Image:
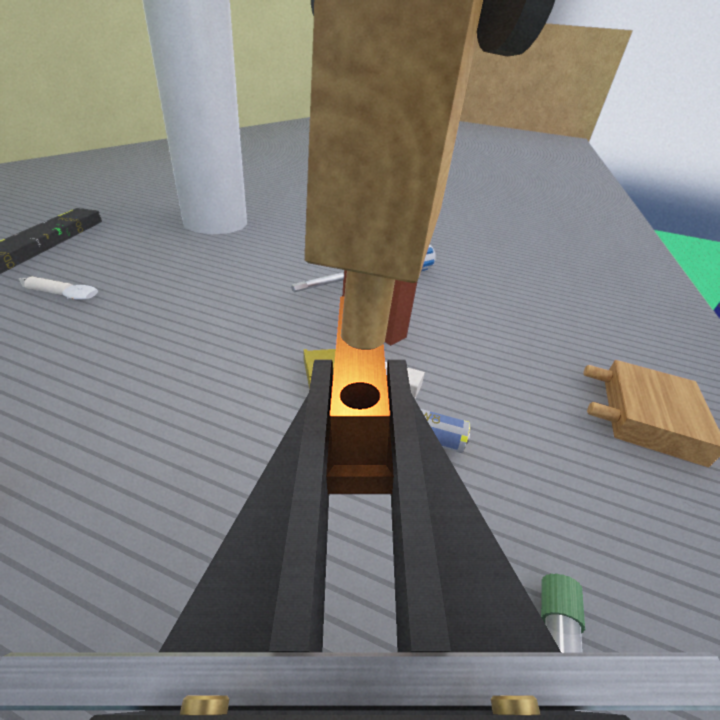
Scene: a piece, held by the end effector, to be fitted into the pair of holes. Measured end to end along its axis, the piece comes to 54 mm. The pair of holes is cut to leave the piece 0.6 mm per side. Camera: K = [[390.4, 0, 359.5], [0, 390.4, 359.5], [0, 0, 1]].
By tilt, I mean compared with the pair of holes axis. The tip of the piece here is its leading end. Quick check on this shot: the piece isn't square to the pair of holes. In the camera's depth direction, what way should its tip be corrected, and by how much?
Away from the camera, 6°

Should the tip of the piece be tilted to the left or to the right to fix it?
The tip should be tilted to the right.

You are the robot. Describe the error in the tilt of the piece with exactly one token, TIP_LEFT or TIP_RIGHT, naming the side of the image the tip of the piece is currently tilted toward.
TIP_LEFT

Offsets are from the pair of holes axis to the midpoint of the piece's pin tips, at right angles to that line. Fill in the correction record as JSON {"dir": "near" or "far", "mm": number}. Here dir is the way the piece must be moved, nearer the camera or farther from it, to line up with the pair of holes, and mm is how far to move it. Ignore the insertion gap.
{"dir": "far", "mm": 6.6}

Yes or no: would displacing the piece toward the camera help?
No

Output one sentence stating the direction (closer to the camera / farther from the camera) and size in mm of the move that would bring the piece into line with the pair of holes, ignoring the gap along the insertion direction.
Move it 6.6 mm farther from the camera.

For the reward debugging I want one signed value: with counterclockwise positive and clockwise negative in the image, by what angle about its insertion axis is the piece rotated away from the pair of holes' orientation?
-14°

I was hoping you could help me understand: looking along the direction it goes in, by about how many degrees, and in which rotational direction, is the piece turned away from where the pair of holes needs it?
14° clockwise

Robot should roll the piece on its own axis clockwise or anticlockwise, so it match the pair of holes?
anticlockwise

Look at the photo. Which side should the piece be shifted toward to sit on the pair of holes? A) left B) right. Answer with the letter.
A

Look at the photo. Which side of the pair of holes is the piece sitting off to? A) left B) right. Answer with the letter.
B
